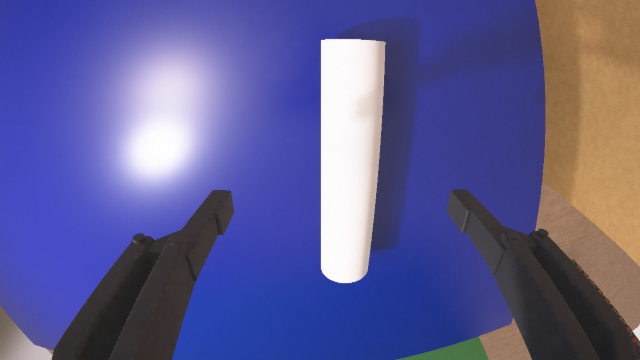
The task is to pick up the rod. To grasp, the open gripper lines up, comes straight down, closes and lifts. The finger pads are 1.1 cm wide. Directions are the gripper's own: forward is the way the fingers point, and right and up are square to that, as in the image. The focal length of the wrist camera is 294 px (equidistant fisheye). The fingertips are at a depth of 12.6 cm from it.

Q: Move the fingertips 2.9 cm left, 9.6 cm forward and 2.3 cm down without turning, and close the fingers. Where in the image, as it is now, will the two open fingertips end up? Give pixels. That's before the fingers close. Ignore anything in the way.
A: (233, 167) and (358, 167)

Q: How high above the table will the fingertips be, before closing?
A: 1.0 cm

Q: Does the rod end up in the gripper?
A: No.

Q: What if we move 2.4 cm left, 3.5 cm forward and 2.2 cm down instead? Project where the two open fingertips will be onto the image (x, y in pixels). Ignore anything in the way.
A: (214, 205) and (379, 205)

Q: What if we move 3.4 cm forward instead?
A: (249, 171) and (425, 170)
